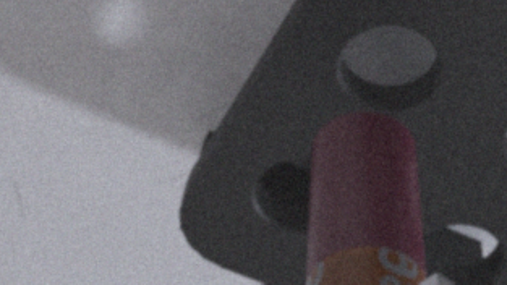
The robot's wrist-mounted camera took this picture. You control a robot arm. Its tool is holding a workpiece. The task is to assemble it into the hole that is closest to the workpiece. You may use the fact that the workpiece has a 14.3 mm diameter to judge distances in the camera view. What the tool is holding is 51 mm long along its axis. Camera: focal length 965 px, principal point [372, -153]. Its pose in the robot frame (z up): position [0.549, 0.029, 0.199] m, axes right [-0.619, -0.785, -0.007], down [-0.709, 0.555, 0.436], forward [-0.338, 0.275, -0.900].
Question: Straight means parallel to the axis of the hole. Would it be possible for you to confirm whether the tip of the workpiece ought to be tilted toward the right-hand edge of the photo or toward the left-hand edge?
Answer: It ought to be tilted toward the right-hand edge.
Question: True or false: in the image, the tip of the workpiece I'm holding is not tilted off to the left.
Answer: False
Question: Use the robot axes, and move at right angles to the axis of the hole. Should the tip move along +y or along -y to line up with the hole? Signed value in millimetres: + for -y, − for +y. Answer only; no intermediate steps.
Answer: +5
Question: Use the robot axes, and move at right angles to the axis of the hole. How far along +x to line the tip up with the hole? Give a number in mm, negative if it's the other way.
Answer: +1
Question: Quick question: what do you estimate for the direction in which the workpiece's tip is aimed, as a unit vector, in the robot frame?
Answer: [0.04, 0.00, -1.00]
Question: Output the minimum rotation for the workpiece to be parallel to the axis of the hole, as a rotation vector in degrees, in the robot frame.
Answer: [0, 3, 0]
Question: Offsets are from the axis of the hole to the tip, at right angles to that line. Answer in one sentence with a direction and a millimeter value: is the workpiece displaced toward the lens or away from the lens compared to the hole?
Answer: It is displaced 4 mm away from the lens.
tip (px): [363, 148]
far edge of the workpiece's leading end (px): [363, 185]
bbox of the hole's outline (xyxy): [340, 28, 439, 108]
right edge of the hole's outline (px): [439, 69]
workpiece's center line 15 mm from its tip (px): [365, 237]
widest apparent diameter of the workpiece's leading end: 102 px
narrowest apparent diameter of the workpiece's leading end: 76 px
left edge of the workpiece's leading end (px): [312, 149]
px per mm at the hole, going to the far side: 5.4
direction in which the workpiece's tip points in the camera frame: [-0.02, -0.47, 0.88]
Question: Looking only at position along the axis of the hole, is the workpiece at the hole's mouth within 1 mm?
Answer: no
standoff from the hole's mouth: 12 mm
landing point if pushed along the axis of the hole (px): [365, 89]
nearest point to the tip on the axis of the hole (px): [390, 126]
